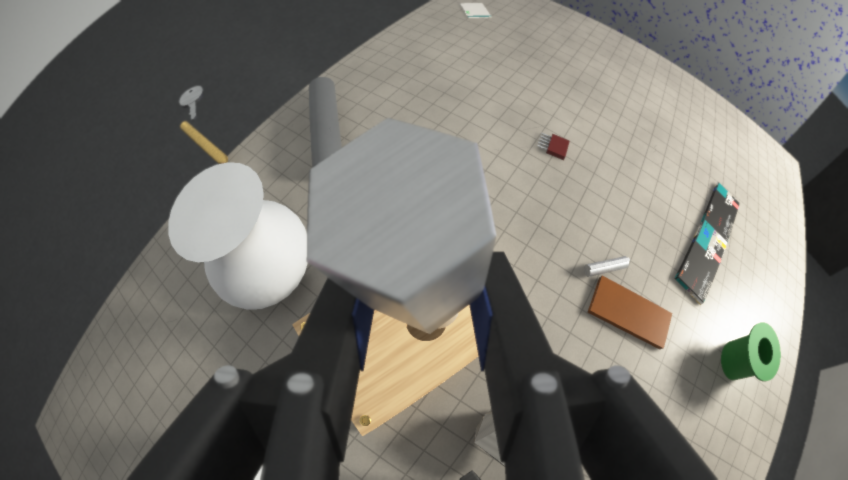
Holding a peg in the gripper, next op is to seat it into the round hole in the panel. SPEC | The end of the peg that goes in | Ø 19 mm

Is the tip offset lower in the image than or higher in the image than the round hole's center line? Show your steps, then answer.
Tip at (437, 307), round hole at (426, 321)
Gap along the axis ≈ 18.9 mm
Pushed straight in, it lands at (436, 317)
Its miss has a component of 3.7 px up in the image
Scale that way ≈ 2.02 px/mm
Offset = 3.7 / 2.02 = 1.8 mm
Final answer: Higher

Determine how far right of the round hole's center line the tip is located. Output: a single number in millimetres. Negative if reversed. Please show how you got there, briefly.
Tip at (437, 307), round hole at (426, 321)
Gap along the axis ≈ 18.9 mm
Pushed straight in, it lands at (436, 317)
Its miss has a component of 9.9 px right
Scale that way ≈ 2.09 px/mm
Offset = 9.9 / 2.09 = 4.7 mm
Final answer: 4.7

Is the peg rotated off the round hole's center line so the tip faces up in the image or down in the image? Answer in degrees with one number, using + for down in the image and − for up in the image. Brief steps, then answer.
Tip at (437, 307)
50 mm back along its center line: (426, 278)
If it were straight, that would be at (444, 264)
The difference has a component of 13.5 px down in the image
At about 3.15 px/mm, that's 13.5 / 3.15 = 4.3 mm
Its top leans asin(4.3 / 50) = 5° that way, so its tip points up in the image
Final answer: -5

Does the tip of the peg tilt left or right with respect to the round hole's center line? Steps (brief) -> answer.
Tip at (437, 307)
50 mm back along its center line: (426, 278)
If it were straight, that would be at (444, 264)
The difference has a component of 18.4 px left
At about 3.36 px/mm, that's 18.4 / 3.36 = 5.5 mm
Its top leans asin(5.5 / 50) = 6° that way, so its tip points right
Final answer: Right
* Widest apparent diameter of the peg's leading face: 35 px
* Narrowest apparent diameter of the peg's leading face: 34 px
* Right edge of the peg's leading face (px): (455, 306)
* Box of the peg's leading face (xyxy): [420, 290, 455, 324]
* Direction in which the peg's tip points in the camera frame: [0.11, 0.34, 0.94]
